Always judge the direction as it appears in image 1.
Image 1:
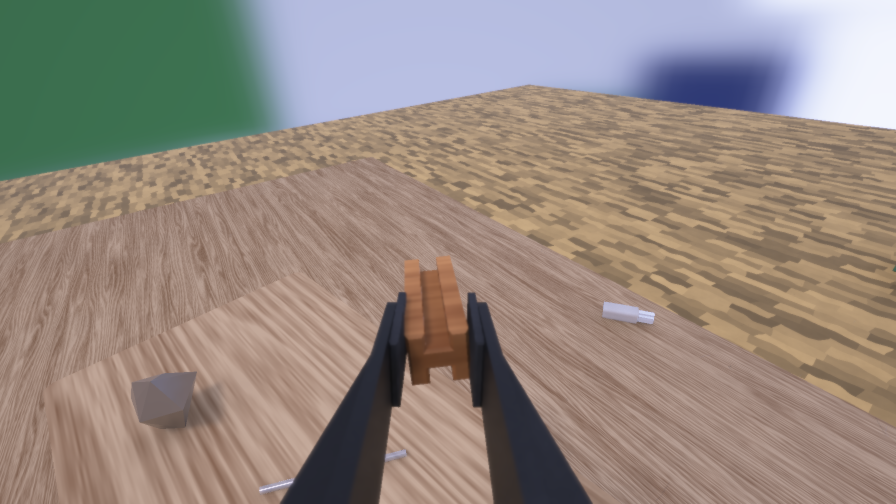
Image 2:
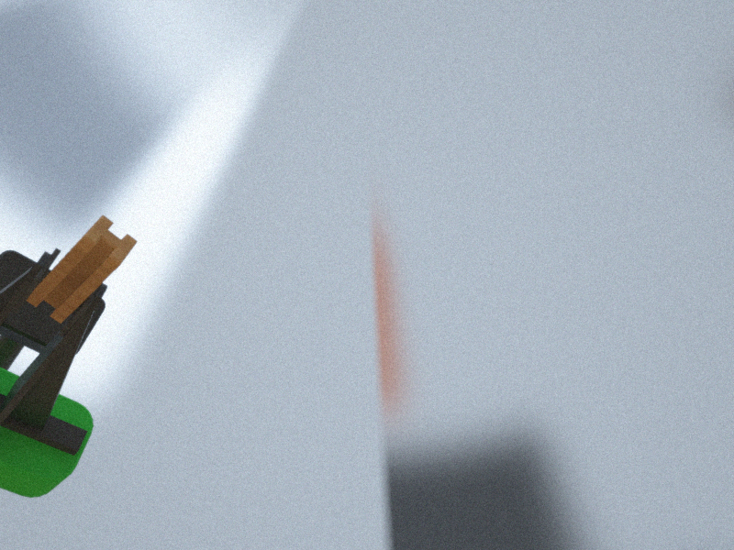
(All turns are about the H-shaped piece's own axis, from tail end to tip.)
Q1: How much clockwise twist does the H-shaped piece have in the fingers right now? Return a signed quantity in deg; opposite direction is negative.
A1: -5.3
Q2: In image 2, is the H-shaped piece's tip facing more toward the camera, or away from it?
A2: toward
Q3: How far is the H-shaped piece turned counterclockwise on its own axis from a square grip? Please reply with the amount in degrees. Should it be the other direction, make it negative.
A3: 5.3
